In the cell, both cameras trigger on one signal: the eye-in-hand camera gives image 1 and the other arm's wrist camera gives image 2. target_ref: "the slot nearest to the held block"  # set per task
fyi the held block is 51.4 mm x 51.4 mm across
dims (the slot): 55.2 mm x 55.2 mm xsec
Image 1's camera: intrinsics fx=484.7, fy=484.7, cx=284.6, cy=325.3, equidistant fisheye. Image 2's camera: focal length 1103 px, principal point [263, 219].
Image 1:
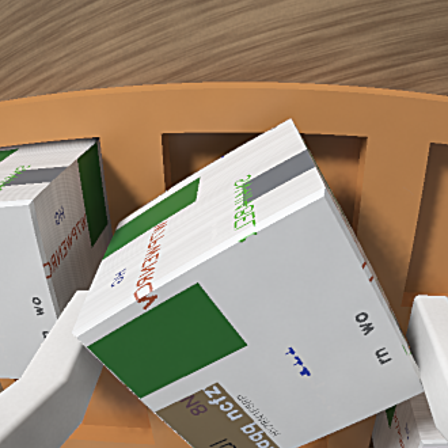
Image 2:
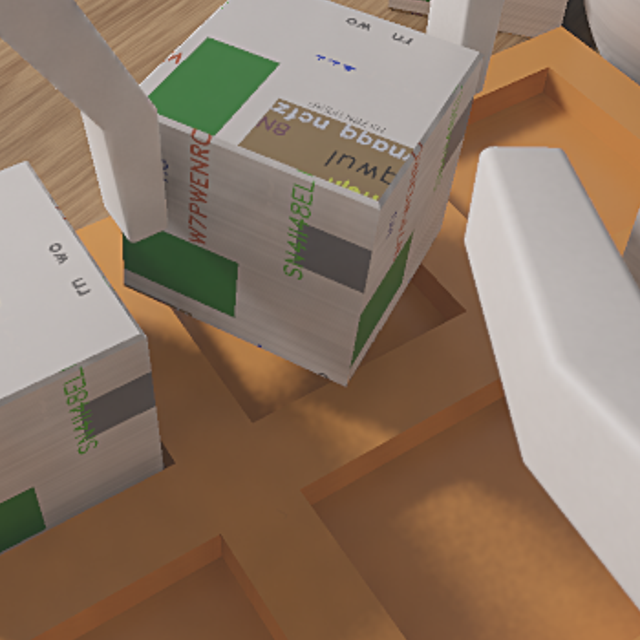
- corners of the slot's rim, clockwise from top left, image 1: [161, 133], [367, 136], [348, 305], [176, 302]
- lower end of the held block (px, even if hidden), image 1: [252, 245]
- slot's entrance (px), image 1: [262, 225]
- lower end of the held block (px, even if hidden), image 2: [288, 259]
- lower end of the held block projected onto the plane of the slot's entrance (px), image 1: [253, 229]
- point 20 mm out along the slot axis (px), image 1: [260, 259]
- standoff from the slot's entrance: 10 mm
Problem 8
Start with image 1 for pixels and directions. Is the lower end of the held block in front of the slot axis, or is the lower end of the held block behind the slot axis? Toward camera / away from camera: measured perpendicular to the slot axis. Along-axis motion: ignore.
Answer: behind
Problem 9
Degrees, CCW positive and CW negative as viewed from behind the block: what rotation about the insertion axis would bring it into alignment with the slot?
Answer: -31°
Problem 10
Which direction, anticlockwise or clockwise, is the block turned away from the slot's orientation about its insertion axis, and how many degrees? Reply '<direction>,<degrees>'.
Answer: anticlockwise,31
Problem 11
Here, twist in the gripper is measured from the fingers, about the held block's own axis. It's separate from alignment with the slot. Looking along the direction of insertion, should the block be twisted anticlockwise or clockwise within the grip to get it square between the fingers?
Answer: clockwise
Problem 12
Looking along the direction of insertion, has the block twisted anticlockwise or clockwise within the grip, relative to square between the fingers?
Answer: anticlockwise
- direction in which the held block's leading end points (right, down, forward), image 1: [-0.10, -0.60, 0.79]
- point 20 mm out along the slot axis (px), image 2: [295, 219]
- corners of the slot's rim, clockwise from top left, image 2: [129, 249], [327, 163], [466, 311], [252, 423]
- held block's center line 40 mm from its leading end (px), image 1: [260, 336]
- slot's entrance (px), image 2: [293, 279]
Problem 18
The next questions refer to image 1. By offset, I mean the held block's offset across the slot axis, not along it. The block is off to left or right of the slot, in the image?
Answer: Left
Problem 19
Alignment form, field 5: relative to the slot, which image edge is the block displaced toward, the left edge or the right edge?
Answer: Left edge
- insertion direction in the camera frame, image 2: [0.00, 0.69, 0.73]
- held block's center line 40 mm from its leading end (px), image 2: [304, 115]
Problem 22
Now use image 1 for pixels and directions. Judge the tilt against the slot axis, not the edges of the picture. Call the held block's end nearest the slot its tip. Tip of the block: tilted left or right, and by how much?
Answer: Left by 4°
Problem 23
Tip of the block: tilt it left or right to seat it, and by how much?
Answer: Right by 4°
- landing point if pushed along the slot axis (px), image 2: [287, 288]
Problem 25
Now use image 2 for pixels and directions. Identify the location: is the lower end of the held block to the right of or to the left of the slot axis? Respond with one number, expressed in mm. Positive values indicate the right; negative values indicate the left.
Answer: -1
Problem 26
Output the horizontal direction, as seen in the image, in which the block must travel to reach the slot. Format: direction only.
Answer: right
